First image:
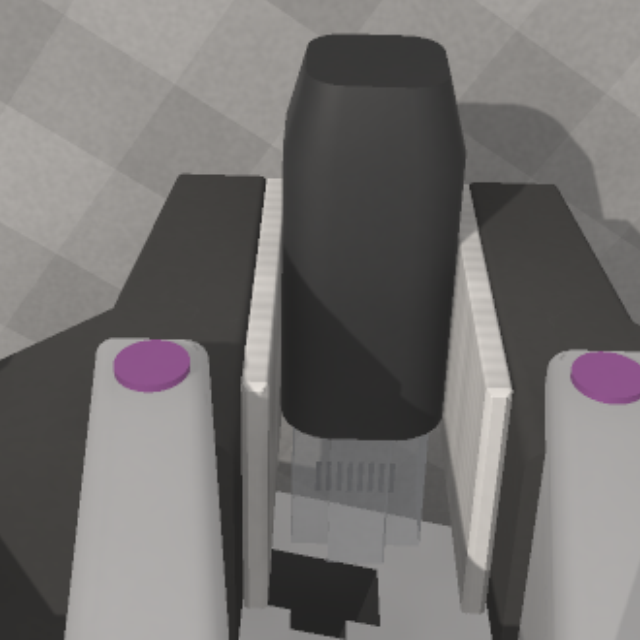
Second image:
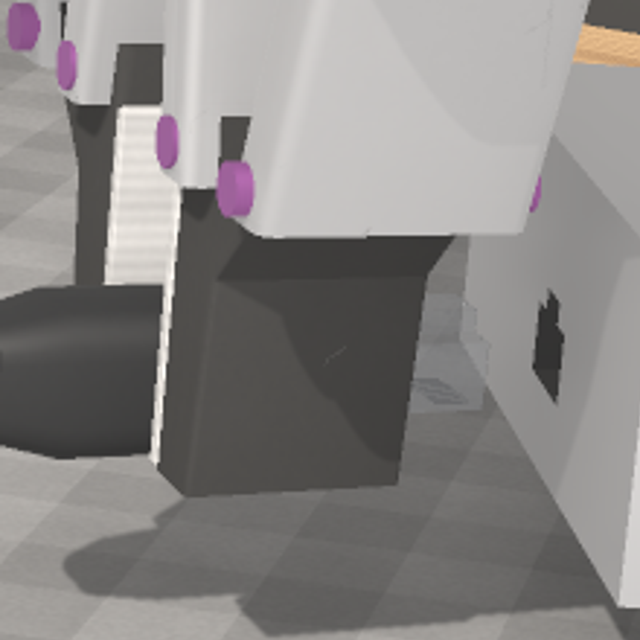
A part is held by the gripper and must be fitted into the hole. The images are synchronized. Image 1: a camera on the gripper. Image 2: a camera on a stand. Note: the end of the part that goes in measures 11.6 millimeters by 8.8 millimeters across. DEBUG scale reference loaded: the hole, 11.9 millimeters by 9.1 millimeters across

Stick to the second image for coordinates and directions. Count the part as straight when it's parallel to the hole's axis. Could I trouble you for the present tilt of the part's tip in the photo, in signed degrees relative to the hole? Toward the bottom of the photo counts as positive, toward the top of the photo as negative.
-4.2°
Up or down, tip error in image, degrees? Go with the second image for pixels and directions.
Up 4.2°
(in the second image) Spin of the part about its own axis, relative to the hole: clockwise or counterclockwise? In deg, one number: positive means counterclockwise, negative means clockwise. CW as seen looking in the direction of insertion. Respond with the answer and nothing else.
-0.7
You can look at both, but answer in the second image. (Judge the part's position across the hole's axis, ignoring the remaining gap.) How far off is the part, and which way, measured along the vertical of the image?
0.8 mm toward the bottom
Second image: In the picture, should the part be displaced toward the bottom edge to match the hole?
No
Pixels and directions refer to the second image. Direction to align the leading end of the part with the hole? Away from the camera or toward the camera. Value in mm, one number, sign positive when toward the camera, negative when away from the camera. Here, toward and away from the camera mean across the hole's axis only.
1.6
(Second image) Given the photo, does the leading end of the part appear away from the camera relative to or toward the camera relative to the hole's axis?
Away
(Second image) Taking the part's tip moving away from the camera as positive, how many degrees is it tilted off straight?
13.4°
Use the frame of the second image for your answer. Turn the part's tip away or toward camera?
toward
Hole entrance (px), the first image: (318, 585)
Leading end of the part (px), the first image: (354, 520)
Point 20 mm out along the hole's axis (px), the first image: (378, 426)
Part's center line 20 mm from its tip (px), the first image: (363, 343)
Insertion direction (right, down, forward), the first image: [-0.27, 0.85, 0.45]
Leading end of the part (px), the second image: (462, 356)
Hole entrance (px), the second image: (548, 352)
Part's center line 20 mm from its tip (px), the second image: (261, 364)
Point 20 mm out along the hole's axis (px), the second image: (337, 343)
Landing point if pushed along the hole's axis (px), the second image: (544, 360)
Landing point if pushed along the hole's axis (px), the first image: (331, 578)
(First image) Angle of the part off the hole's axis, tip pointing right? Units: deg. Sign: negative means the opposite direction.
13.5
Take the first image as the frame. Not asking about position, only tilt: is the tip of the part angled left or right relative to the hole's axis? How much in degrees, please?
13.5° right
